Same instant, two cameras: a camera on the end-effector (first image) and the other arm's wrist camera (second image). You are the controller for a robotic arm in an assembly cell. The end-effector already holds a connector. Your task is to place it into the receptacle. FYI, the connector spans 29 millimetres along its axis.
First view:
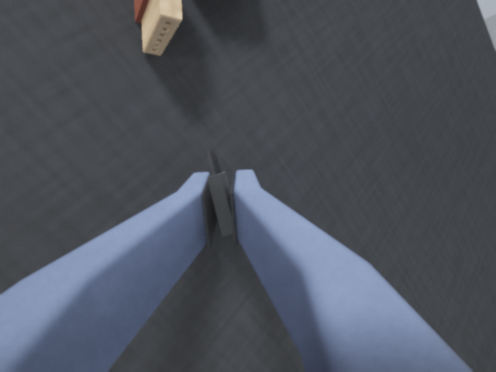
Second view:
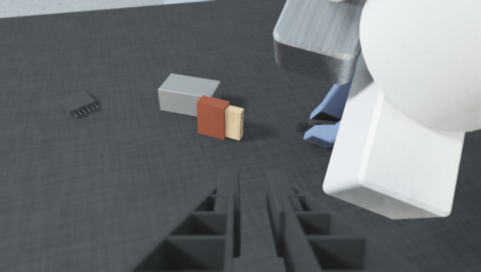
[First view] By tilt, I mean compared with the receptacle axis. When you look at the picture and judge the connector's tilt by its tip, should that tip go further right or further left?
The tip should go further right.
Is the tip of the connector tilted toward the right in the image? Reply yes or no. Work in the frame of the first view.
no
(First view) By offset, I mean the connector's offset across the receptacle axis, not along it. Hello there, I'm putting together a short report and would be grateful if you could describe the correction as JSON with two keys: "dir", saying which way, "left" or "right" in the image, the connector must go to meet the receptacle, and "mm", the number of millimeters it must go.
{"dir": "left", "mm": 14.9}
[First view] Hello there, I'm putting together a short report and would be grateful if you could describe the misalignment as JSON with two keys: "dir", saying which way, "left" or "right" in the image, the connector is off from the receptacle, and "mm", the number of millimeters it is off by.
{"dir": "right", "mm": 14.9}
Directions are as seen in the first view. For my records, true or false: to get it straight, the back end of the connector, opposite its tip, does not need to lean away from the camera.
True
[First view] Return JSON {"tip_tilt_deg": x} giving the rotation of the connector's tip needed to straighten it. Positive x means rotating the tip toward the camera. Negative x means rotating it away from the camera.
{"tip_tilt_deg": -4}
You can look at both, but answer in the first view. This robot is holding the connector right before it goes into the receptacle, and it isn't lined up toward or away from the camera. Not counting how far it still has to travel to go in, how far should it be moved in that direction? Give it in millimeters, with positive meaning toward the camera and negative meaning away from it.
+7.4 mm
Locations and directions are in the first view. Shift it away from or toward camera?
Toward
